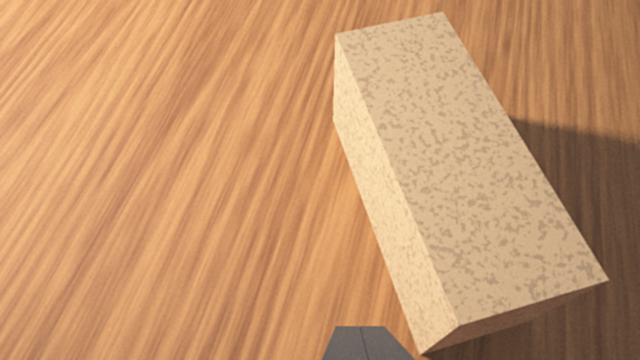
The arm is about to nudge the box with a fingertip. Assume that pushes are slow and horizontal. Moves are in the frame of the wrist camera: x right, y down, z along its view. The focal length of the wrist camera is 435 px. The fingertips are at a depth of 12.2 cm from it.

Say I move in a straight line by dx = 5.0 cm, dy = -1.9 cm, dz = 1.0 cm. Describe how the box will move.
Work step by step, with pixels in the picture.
The push goes from (359, 334) to (520, 260).
In the picture, it goes mostly right.
The center of mass is at (431, 177). Projected to the push's height, it's at (435, 167).
The push's line passes below the center of mass.
Pushing right, below the center of mass, turns it counterclockwise.
Answer: It slides, and turns counterclockwise by about 30° (seen from above).

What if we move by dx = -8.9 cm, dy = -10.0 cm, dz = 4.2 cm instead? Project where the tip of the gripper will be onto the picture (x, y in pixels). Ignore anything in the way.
(114, 31)

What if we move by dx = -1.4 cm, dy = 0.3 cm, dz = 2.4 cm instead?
(310, 318)
